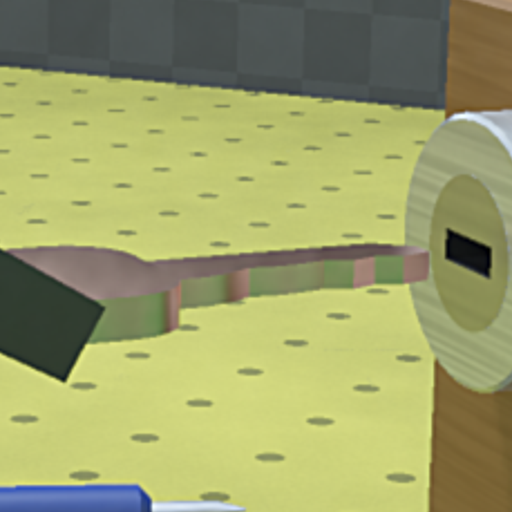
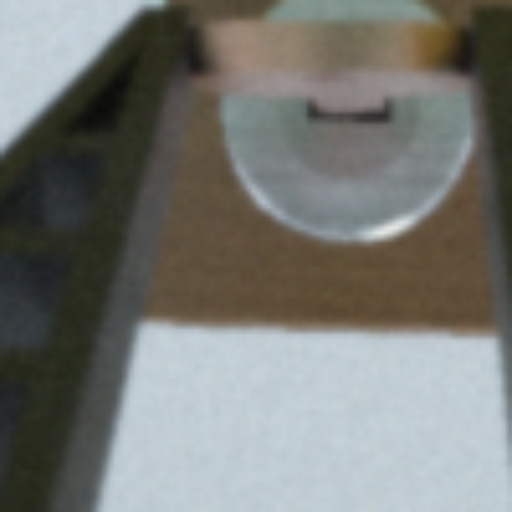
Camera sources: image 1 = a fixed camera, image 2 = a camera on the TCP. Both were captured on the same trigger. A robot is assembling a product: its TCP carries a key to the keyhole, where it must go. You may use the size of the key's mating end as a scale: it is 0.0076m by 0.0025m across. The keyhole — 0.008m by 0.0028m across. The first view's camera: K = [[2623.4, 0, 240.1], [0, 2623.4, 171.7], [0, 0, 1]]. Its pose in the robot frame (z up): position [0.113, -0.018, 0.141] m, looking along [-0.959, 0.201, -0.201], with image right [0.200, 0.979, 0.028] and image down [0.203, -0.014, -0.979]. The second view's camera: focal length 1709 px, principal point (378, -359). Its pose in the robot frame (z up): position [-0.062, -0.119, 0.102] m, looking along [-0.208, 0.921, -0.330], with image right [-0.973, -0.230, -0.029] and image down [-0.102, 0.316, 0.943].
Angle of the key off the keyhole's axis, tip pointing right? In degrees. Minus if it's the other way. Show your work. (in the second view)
Tip at (341, 98)
30 mm back along its center line: (333, 67)
If it were straight, that would be at (333, 67)
The difference has a component of 0.0 px right
At about 13.12 px/mm, that's 0.0 / 13.12 = 0.0 mm
Its back end leans asin(0.0 / 30) = 0° that way
Answer: 0
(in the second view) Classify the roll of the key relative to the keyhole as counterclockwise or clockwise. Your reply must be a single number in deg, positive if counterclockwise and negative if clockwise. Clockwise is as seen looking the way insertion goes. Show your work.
Across its tip, its midline runs from (329, 98) to (353, 98)
Matched to the keyhole, that would run from (329, 97) to (353, 98)
So it's rolled about 2° counterclockwise
Answer: 2
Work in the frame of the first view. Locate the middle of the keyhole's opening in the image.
(468, 253)
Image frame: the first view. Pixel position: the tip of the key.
(422, 262)
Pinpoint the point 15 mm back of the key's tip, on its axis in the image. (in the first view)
(262, 276)
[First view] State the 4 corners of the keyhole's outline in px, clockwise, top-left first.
(446, 227), (492, 247), (491, 280), (445, 258)
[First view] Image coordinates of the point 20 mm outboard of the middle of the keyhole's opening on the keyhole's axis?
(258, 270)
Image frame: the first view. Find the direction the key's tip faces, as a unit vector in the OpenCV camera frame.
[0.91, -0.06, 0.42]
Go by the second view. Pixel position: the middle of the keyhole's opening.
(348, 105)
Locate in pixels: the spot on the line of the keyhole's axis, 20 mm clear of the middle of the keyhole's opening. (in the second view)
(345, 88)
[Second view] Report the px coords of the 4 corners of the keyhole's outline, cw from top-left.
(307, 89), (391, 91), (390, 122), (306, 120)
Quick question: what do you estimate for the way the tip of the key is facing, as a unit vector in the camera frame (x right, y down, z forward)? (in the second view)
[0.00, 0.33, 0.94]
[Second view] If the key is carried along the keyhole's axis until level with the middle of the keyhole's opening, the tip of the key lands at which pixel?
(342, 102)
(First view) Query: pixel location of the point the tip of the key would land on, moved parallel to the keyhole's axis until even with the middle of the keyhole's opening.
(471, 258)
